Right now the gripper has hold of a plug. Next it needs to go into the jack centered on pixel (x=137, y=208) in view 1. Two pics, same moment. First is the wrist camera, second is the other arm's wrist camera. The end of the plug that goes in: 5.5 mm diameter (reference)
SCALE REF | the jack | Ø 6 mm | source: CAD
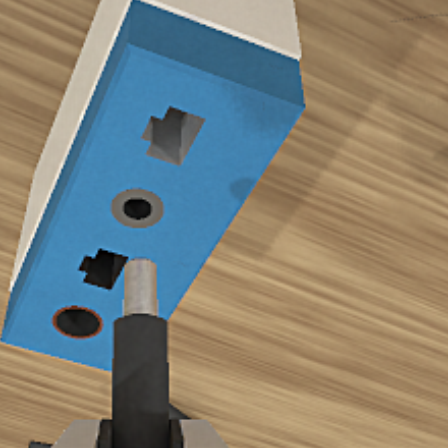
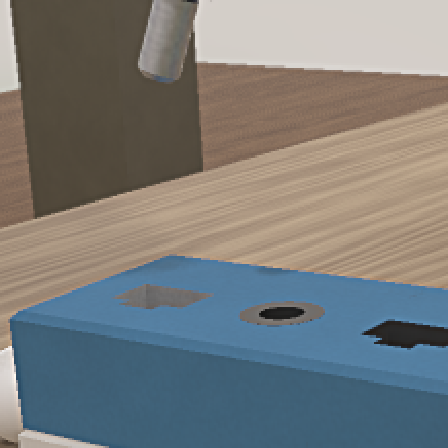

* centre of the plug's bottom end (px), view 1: (140, 262)
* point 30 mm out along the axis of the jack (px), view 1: (128, 321)
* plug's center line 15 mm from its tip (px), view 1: (140, 347)
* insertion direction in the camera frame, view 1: [0.05, -0.71, 0.70]
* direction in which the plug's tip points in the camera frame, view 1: [0.00, -0.90, 0.43]
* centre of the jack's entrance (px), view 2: (281, 313)
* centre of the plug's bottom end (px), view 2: (157, 77)
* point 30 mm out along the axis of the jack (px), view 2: (270, 75)
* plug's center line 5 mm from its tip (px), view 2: (167, 37)
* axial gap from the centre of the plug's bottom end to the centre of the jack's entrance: 29.8 mm
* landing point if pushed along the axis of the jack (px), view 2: (174, 306)
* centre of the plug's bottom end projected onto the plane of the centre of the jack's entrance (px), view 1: (148, 150)

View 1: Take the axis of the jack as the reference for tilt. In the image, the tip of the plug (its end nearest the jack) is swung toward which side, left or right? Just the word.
left

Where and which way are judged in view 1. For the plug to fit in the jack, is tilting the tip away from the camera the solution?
Yes

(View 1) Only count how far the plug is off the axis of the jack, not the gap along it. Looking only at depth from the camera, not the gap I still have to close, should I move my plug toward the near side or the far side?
Toward the far side.

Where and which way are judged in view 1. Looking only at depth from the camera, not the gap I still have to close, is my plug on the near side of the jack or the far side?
It's on the near side.

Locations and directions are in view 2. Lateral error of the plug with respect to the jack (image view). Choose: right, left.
Left

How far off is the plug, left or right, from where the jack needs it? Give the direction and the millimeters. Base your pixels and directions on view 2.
14.0 mm left

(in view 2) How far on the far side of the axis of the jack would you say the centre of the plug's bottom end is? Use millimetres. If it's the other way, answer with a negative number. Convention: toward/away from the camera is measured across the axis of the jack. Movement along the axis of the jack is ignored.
+6.7

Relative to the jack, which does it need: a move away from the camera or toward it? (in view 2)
toward

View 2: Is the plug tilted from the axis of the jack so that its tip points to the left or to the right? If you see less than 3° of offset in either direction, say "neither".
left

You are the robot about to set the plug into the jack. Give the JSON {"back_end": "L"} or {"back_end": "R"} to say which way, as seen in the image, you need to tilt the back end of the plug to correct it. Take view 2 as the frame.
{"back_end": "L"}
